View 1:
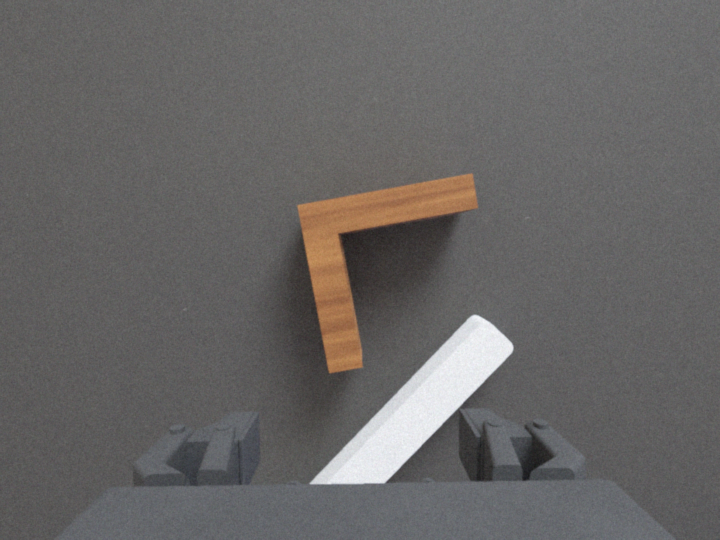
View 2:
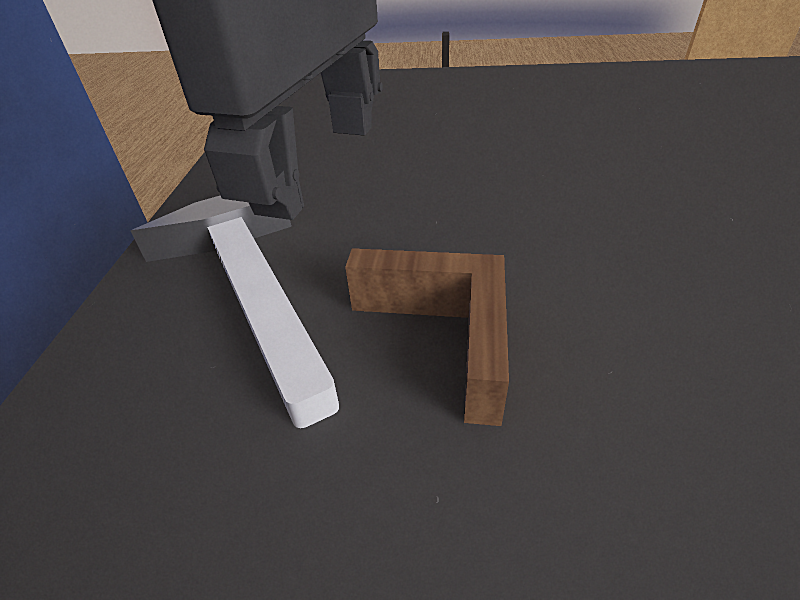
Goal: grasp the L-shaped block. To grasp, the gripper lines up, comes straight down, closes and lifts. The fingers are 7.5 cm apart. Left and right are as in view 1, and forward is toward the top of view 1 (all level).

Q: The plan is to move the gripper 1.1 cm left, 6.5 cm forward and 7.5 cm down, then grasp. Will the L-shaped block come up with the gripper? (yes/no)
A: yes
